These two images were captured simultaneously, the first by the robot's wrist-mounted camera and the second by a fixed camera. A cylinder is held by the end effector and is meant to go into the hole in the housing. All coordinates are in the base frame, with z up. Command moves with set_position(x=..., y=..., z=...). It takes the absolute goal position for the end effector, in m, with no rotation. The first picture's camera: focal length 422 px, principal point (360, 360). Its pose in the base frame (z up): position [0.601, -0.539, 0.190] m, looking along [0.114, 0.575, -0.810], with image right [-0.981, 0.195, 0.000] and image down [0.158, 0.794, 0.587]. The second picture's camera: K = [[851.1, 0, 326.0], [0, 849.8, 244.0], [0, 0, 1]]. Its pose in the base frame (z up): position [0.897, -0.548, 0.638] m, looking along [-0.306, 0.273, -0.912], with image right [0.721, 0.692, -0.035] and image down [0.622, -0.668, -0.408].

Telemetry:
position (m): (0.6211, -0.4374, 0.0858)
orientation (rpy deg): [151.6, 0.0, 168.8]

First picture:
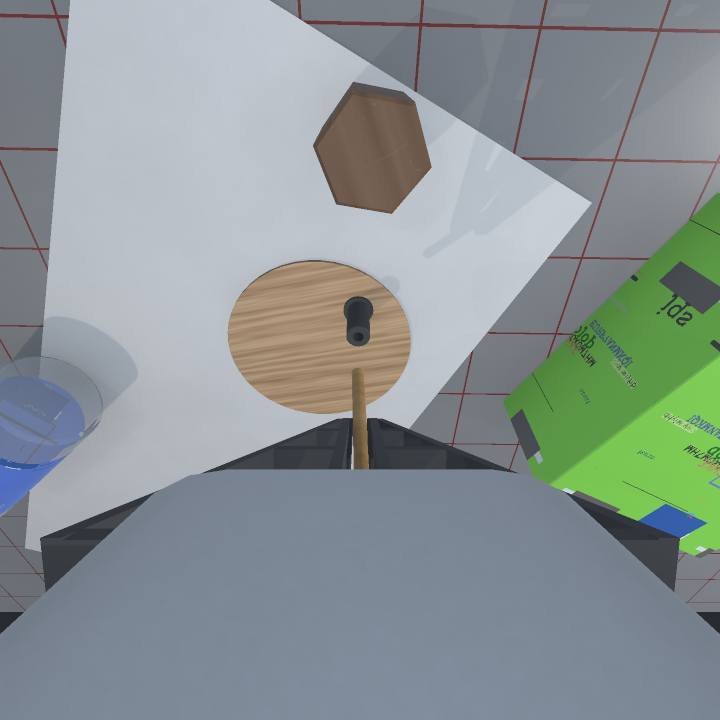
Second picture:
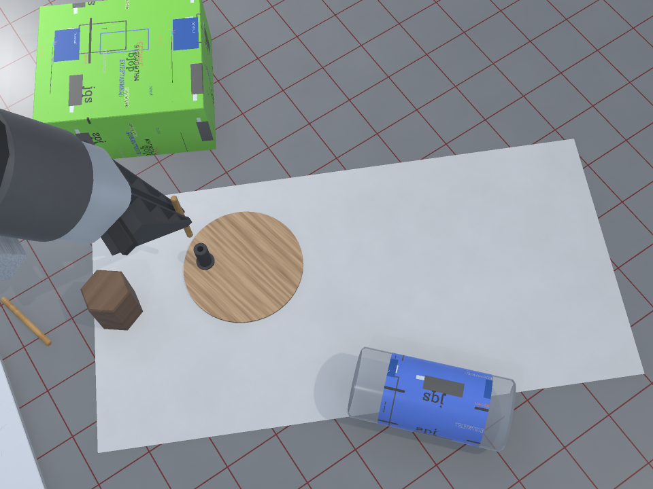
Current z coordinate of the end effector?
0.0858
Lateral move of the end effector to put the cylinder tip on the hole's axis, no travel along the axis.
set_position(x=0.6216, y=-0.4343, z=0.0858)
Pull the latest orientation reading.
[151.6, 0.0, 168.8]
